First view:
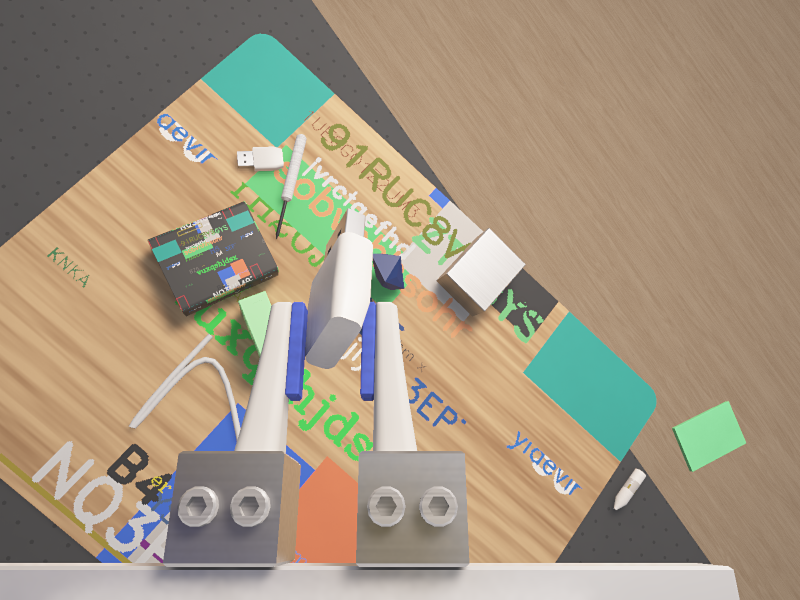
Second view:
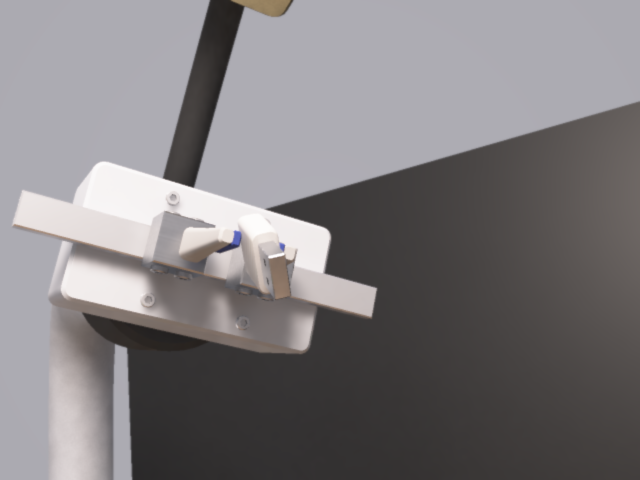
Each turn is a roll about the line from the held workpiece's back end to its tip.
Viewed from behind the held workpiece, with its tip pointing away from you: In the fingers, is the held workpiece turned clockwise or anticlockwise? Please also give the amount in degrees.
29° clockwise

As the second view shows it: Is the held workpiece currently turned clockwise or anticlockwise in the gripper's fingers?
anticlockwise

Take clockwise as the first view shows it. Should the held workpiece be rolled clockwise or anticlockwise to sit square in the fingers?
anticlockwise

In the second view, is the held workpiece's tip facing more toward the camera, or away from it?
toward
